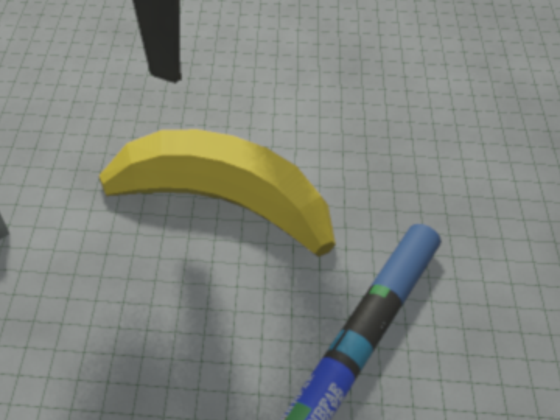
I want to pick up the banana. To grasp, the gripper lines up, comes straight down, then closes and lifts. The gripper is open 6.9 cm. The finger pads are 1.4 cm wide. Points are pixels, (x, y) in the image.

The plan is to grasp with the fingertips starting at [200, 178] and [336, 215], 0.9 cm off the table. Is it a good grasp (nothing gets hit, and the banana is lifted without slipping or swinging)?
No
